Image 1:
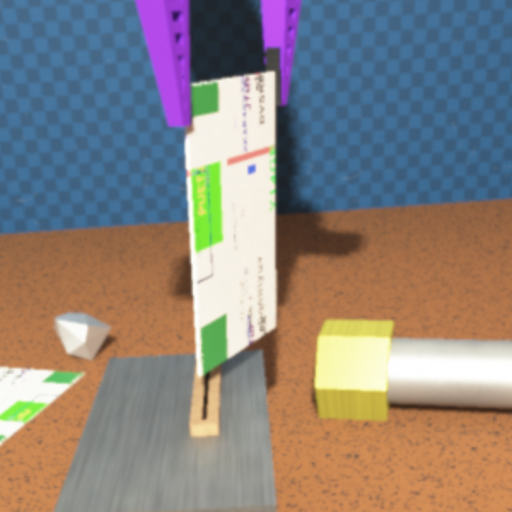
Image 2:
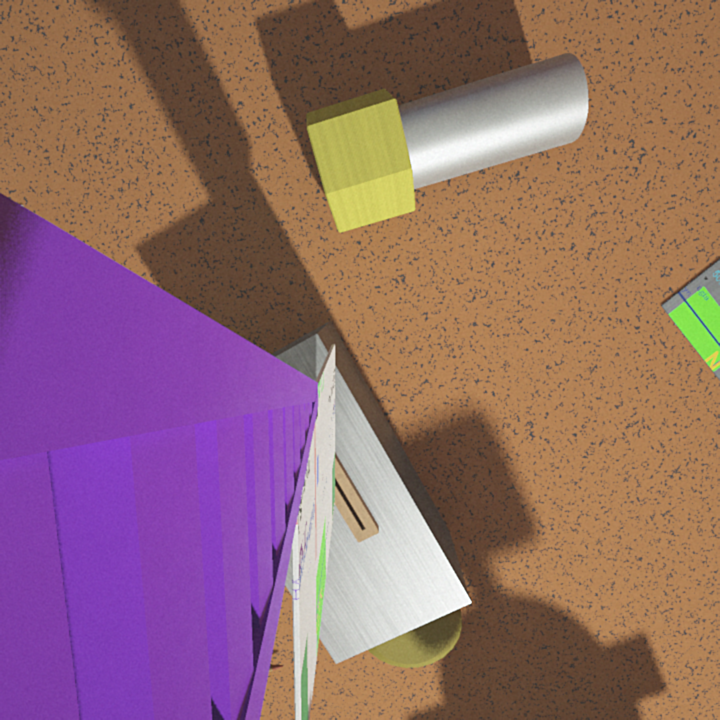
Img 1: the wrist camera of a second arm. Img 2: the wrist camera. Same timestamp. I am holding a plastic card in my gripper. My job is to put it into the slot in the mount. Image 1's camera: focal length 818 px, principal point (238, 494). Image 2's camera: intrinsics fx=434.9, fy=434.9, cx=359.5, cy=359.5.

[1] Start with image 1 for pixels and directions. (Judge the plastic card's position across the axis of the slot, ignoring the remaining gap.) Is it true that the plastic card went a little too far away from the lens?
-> Yes
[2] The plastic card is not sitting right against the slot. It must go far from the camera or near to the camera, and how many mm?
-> Near to the camera, by 14.3 mm.
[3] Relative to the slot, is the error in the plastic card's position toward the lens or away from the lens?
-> Away from the lens
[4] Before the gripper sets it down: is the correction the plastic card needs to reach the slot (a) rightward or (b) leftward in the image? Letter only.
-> b
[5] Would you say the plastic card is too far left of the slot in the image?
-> No
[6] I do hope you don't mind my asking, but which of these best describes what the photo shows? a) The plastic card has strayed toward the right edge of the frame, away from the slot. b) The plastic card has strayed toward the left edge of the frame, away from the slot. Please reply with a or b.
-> a
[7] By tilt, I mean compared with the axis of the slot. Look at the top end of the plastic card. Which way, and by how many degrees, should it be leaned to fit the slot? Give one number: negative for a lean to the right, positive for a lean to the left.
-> +2°
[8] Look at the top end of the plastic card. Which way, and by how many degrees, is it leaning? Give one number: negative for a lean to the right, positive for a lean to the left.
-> -2°
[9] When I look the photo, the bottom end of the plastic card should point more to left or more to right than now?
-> right
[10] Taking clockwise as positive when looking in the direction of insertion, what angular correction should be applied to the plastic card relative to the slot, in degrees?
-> -30°
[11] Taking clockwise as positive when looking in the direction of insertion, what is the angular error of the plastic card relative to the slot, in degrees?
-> 30°
